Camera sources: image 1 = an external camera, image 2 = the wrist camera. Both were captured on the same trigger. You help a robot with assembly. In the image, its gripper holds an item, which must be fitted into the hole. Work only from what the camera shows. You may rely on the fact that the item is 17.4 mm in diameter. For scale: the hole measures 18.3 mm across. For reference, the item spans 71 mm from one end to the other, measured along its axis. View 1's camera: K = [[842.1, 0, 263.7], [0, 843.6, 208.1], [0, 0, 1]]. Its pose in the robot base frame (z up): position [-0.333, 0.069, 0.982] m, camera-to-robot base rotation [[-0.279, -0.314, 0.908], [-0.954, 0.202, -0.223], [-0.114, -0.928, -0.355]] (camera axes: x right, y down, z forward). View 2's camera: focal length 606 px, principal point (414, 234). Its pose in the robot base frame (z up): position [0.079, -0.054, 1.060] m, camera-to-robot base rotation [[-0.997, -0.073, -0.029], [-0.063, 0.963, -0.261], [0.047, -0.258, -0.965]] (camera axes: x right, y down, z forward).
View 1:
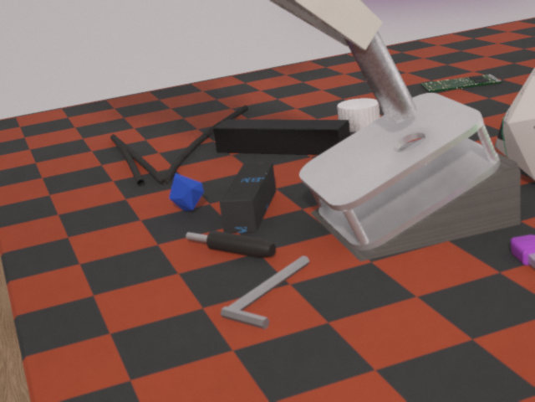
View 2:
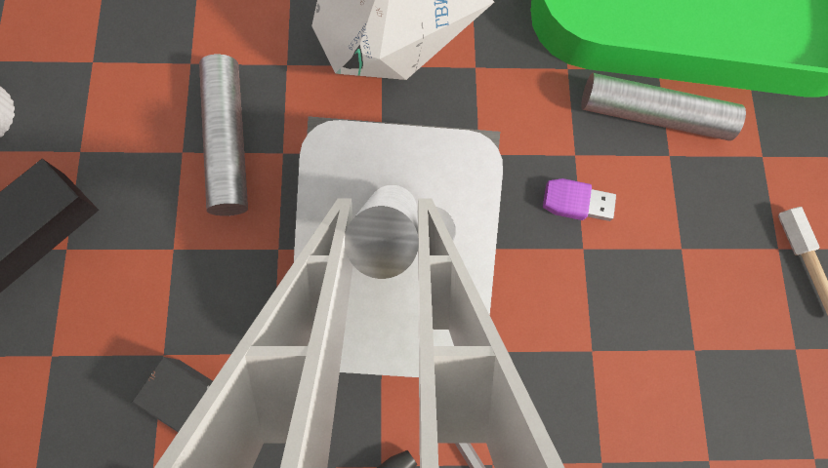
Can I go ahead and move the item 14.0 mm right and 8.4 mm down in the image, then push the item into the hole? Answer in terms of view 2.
Not yet. Swing the item's tail end 2.2° up in the image, pivoting on its tip. Then make that move, and push it straight in.

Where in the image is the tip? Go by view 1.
(402, 114)

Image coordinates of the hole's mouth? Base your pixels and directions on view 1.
(409, 142)

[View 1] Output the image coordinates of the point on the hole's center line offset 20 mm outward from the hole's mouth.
(394, 110)

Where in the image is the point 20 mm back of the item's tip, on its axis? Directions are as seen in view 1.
(386, 84)

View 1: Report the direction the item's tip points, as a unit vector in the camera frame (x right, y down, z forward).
[0.49, 0.77, 0.40]

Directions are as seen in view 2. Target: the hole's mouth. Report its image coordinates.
(430, 230)

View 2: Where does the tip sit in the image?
(392, 209)

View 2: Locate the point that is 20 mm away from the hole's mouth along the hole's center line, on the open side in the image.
(433, 237)

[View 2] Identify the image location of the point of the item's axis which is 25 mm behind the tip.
(389, 218)

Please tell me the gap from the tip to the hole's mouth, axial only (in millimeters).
9.4

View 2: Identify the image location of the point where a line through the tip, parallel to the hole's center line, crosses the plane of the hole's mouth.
(392, 207)

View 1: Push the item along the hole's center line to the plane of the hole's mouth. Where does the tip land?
(409, 128)
